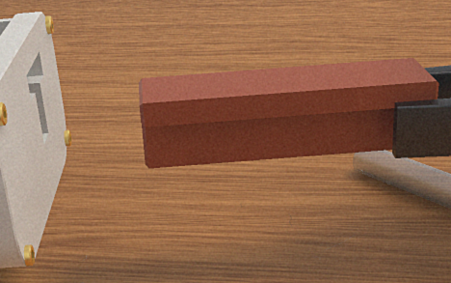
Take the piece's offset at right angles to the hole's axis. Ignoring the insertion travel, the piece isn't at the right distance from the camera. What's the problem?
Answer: It's too far from the camera.
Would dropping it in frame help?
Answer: No
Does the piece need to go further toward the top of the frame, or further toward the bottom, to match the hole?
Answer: Further toward the top
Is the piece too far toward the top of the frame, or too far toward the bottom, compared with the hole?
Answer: Too far toward the bottom
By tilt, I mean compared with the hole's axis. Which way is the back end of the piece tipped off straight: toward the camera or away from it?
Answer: The back end is tipped away from the camera.
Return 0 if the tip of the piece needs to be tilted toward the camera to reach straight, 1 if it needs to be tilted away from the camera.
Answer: 1
